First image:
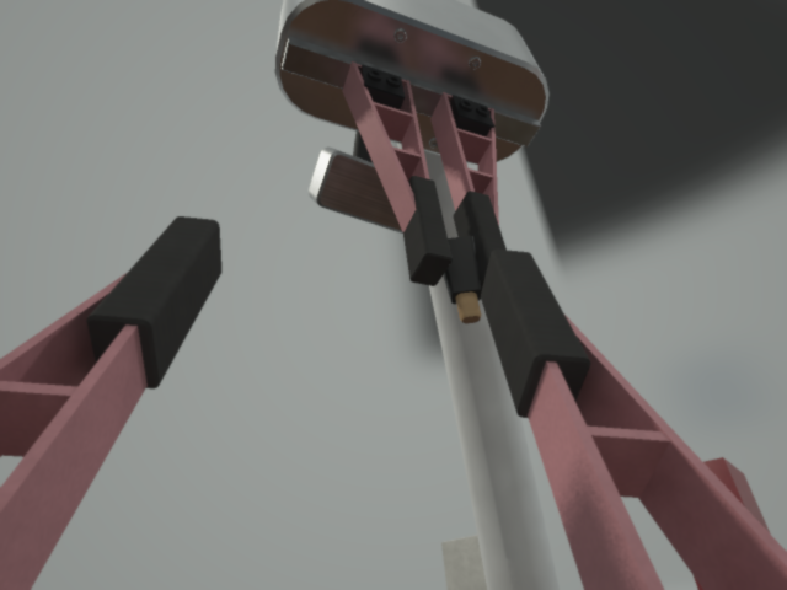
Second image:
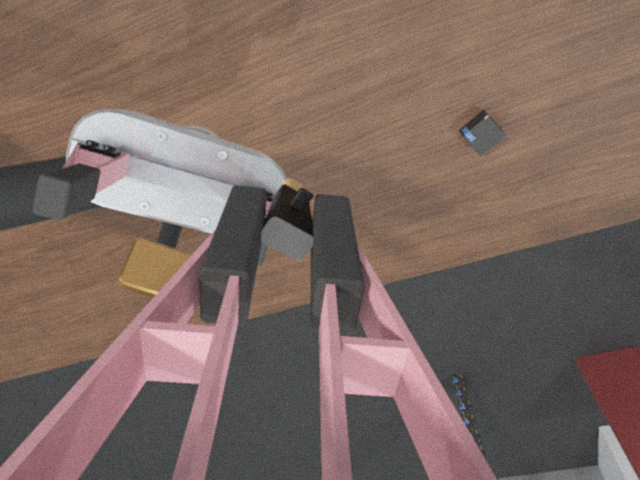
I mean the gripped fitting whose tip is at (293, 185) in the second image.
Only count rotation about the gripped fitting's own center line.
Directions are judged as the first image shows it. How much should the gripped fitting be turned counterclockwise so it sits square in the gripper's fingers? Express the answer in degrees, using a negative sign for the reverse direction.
-27

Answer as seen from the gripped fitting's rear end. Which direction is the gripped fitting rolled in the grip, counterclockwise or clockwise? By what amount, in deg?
27 degrees clockwise

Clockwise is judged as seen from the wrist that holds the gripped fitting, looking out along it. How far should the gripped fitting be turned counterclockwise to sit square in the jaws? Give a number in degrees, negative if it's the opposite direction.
27
